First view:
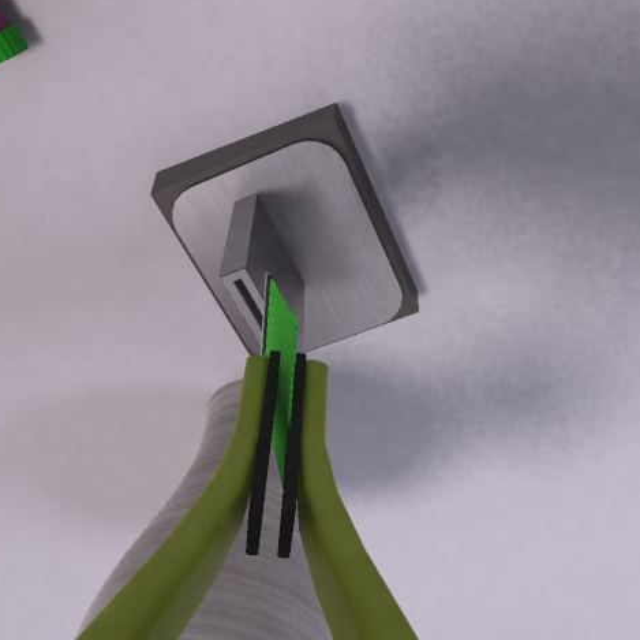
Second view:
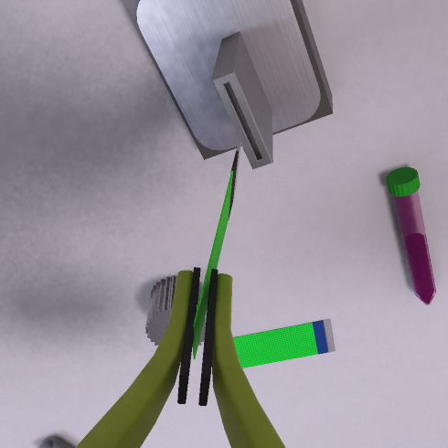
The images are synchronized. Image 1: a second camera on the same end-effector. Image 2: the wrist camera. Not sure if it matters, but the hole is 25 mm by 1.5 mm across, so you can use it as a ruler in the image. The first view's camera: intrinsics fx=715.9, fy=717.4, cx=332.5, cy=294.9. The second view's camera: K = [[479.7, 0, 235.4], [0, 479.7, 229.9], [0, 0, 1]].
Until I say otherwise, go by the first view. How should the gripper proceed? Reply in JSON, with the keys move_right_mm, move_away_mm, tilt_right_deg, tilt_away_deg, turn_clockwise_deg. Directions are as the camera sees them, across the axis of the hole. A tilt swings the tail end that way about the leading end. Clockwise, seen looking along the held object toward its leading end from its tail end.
{"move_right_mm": -0.3, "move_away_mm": 7.2, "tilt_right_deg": -5, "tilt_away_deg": 24, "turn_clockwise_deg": -30}
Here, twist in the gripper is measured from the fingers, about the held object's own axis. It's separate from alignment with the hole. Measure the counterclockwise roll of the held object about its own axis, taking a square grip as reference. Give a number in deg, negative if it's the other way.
2
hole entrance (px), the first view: [262, 324]
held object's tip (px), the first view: [263, 330]
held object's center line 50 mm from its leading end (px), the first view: [290, 405]
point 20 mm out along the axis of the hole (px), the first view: [256, 380]
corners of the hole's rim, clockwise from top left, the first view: [234, 282], [240, 279], [289, 362], [283, 364]
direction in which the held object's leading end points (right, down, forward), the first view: [-0.17, -0.16, 0.97]
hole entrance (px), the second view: [243, 123]
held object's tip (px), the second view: [237, 167]
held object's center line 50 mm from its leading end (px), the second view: [193, 344]
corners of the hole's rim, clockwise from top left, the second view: [223, 84], [228, 82], [262, 159], [257, 160]
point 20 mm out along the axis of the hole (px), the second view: [240, 158]
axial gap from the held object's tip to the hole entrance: 12.3 mm
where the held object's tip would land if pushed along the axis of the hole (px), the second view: [239, 146]
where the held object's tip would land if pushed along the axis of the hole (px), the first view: [266, 297]
